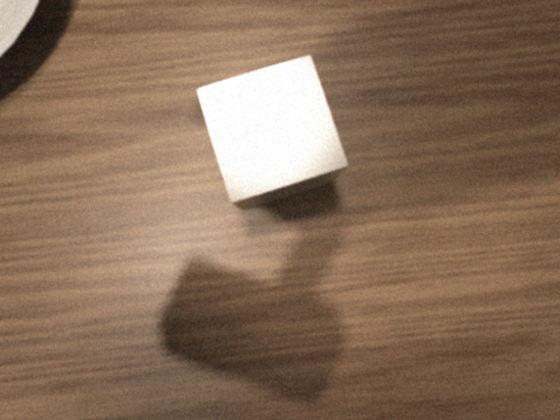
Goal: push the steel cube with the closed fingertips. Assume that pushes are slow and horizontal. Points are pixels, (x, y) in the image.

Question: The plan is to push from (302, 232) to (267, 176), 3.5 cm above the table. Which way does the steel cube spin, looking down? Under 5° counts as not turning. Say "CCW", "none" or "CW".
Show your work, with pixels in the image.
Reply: In the image, it goes mostly up.
The center of mass is at (273, 140). Projected to the push's height, it's at (272, 132).
The push's line passes left of the center of mass.
Pushing up, left of the center of mass, turns it clockwise.
Answer: CW
